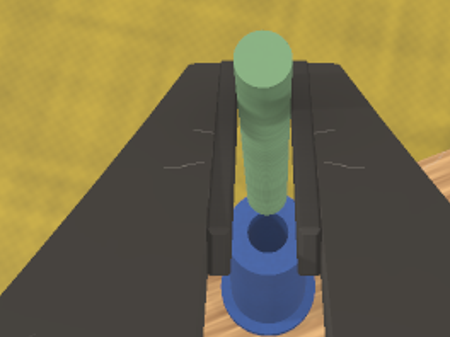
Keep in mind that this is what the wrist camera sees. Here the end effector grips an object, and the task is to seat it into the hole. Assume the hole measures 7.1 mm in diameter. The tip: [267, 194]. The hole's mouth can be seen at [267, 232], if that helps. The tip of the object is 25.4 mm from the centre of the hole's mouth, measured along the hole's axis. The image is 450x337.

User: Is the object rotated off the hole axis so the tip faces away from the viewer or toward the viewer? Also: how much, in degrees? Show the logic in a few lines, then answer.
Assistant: If it were straight, the object would be seen about 17° from end-on
It's seen about 11° from end-on
Its top leans 17 - 11 = 6° toward the viewer, so its tip points away from the viewer
Answer: 6° away

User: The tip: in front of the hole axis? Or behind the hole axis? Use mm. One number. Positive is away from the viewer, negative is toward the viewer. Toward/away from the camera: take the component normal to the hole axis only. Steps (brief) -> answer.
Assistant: Tip at [267, 194], hole at [267, 232]
Gap along the axis ≈ 25.4 mm
Pushed straight in, it lands at [267, 239]
Its miss has a component of 6.7 px toward the viewer
Scale that way ≈ 5.76 px/mm
Offset = 6.7 / 5.76 = 1.2 mm
Answer: -1.2

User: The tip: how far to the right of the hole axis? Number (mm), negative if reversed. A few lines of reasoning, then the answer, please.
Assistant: Tip at [267, 194], hole at [267, 232]
Gap along the axis ≈ 25.4 mm
Pushed straight in, it lands at [267, 239]
Its miss has a component of 0.7 px to the left
Scale that way ≈ 5.78 px/mm
Offset = 0.7 / 5.78 = 0.1 mm
Answer: -0.1
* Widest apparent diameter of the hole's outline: 41 px
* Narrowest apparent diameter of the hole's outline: 40 px
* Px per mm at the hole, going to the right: 5.8
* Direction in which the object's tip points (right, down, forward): [0.01, 0.41, 0.91]
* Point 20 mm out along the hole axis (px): [267, 197]
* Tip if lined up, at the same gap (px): [267, 187]
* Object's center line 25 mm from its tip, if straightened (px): [266, 140]
